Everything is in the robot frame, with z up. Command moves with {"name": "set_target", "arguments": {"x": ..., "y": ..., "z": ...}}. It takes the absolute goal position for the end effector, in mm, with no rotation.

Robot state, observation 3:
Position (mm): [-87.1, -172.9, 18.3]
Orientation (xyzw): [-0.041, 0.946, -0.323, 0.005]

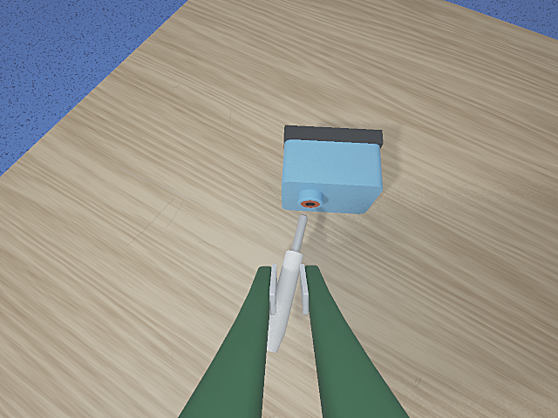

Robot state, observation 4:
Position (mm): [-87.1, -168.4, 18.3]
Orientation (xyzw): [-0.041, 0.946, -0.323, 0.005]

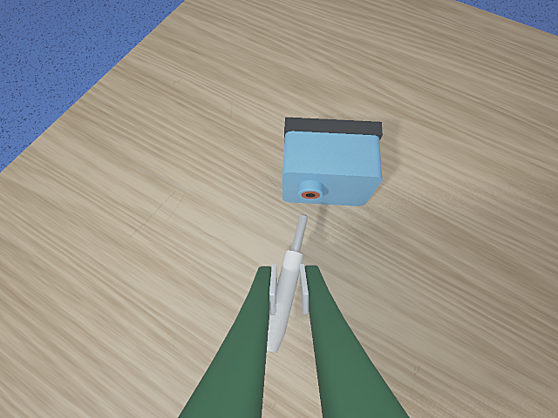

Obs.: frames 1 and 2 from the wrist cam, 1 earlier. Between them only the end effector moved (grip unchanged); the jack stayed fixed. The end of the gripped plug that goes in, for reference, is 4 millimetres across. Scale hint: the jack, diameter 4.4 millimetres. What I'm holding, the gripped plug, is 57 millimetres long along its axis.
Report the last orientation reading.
[-0.041, 0.946, -0.323, 0.005]
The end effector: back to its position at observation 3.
{"name": "set_target", "arguments": {"x": -87.1, "y": -172.9, "z": 18.3}}
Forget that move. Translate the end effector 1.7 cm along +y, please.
{"name": "set_target", "arguments": {"x": -87.1, "y": -151.4, "z": 18.3}}
